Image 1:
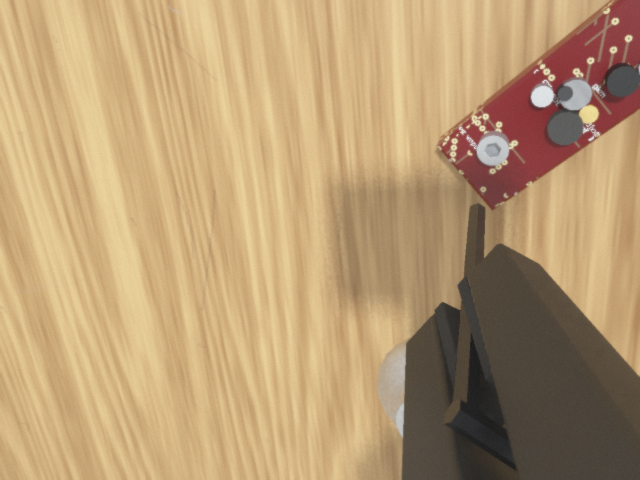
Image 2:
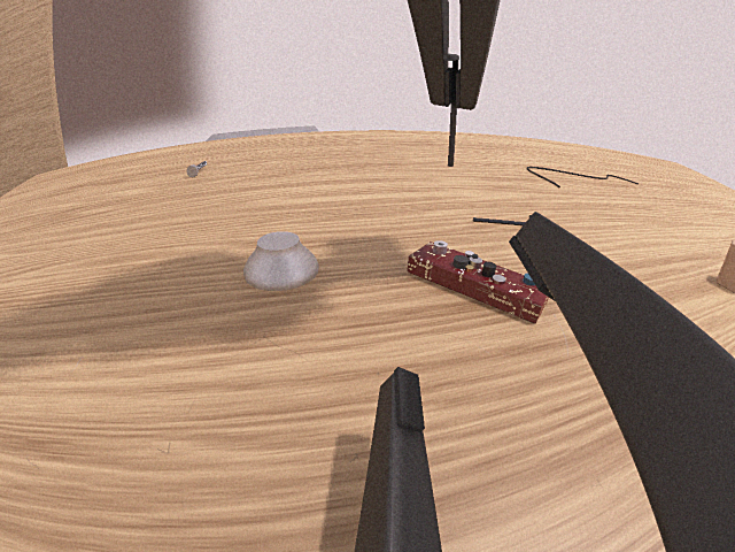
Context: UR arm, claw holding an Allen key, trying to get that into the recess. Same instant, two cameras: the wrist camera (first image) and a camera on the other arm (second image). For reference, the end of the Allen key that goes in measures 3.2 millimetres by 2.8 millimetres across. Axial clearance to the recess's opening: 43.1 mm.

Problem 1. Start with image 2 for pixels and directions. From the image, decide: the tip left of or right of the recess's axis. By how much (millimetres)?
0 mm
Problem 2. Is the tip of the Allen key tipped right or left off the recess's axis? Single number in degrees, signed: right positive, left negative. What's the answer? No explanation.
2
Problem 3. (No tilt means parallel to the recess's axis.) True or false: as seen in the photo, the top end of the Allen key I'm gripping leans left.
True
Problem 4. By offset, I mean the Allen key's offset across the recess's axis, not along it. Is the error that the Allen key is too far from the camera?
Yes
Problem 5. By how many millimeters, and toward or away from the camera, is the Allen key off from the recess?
1 mm away from the camera.
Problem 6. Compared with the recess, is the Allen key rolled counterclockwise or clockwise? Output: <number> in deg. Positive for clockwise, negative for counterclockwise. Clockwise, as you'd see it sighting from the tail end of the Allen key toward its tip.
-14
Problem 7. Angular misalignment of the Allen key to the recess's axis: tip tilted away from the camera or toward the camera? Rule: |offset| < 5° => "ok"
ok
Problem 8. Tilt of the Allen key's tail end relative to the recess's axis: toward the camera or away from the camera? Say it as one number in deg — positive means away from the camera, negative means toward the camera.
-4
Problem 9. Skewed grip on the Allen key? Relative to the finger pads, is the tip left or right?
Right
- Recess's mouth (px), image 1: (492, 150)
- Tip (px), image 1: (477, 210)
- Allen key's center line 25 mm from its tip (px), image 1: (472, 279)
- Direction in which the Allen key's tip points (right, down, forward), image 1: [0.25, -0.46, 0.86]
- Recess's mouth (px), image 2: (440, 243)
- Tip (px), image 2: (450, 166)
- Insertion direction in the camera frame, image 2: [-0.03, 0.85, 0.52]
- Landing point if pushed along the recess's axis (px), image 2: (441, 243)
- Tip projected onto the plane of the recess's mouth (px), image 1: (490, 147)
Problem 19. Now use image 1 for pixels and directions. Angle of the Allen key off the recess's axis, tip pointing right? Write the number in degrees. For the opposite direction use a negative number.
-3
